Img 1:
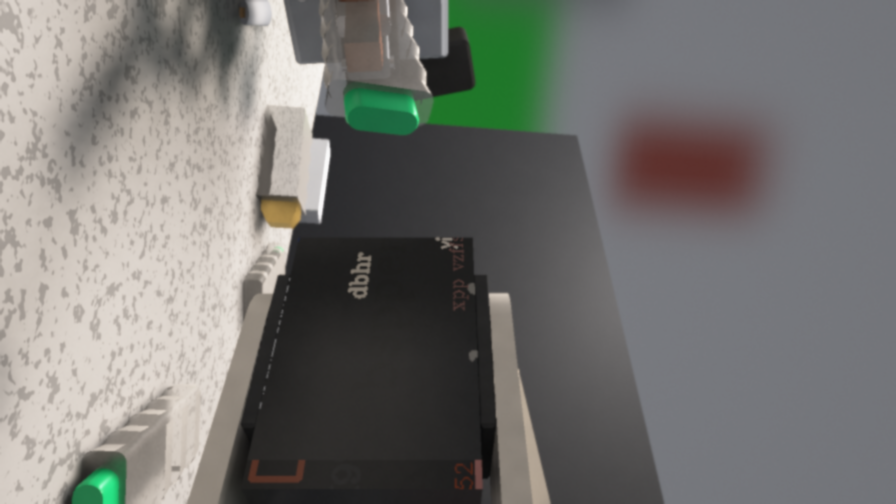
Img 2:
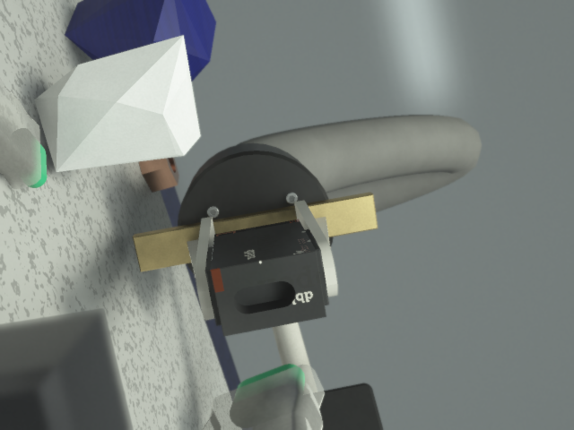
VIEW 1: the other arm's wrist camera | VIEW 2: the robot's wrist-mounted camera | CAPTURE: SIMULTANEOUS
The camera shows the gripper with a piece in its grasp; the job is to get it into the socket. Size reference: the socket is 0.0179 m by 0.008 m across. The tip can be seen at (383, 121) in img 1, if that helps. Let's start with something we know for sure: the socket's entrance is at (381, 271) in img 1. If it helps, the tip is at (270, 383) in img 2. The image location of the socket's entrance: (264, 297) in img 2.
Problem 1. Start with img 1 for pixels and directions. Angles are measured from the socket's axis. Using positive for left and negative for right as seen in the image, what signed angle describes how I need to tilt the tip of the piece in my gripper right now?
10°
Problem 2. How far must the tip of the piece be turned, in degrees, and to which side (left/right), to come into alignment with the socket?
10 degrees, left
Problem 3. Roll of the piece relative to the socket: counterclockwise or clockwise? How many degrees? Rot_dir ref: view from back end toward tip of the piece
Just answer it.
Counterclockwise, 15°
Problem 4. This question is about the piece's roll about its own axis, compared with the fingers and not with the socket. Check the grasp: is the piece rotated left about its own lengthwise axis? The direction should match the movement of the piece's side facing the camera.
No
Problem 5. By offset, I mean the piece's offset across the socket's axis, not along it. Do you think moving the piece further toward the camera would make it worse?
Yes
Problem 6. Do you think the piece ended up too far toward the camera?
Yes
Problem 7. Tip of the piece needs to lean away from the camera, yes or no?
Yes
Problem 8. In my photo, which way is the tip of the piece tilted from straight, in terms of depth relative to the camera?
Toward the camera
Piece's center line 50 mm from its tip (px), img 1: (364, 18)
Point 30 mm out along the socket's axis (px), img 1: (391, 168)
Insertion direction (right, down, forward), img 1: [0.00, 0.74, -0.68]
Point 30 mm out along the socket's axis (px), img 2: (271, 339)
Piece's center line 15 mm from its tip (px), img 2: (262, 419)
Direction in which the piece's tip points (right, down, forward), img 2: [0.08, -0.21, 0.98]
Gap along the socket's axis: 37.7 mm
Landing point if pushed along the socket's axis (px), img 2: (262, 321)
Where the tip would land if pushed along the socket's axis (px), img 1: (367, 245)
